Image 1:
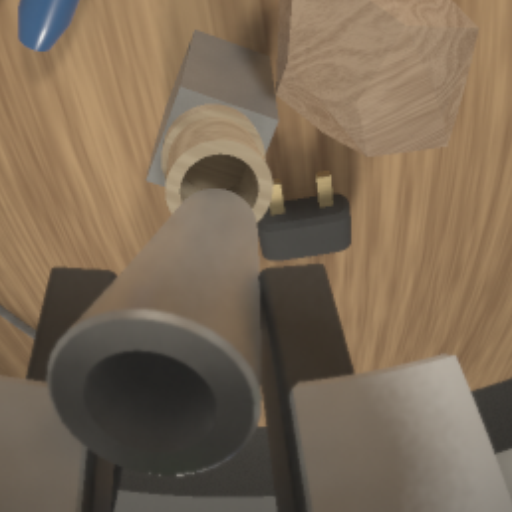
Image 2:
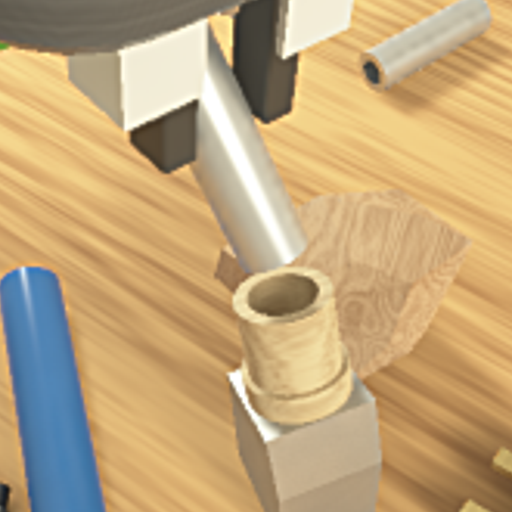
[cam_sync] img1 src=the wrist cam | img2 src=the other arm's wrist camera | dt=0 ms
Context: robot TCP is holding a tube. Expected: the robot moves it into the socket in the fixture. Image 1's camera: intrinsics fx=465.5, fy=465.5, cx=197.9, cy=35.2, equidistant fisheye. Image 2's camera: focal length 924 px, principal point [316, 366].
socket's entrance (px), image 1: [219, 191]
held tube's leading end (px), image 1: [214, 229]
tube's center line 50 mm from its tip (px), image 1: [176, 334]
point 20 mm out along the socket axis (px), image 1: [226, 229]
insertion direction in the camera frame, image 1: [-0.03, -0.06, 1.00]
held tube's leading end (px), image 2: [274, 252]
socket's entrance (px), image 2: [282, 294]
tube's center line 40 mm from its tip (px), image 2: [201, 102]
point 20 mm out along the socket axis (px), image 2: [270, 226]
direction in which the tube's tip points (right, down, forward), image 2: [0.38, 0.76, 0.53]
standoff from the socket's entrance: 14.8 mm
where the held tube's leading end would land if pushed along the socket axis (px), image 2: [283, 301]
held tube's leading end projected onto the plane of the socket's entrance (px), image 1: [210, 201]

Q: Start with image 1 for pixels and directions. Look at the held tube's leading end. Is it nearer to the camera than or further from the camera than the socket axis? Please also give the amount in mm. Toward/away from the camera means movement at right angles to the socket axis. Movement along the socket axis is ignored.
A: further, 2.4 mm

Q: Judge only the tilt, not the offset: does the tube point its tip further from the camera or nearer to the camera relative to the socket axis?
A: further

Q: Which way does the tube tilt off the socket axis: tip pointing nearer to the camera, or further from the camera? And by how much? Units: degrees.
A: further, 14.6°

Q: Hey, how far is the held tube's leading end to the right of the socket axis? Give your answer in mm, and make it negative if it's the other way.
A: -2.5

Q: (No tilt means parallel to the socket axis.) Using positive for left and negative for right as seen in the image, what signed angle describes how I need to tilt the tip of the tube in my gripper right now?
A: 6.1°

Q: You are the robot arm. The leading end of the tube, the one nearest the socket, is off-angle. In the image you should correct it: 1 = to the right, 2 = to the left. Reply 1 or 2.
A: 2

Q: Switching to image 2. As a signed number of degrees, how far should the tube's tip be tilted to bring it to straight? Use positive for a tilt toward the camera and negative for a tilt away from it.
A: -6.3°
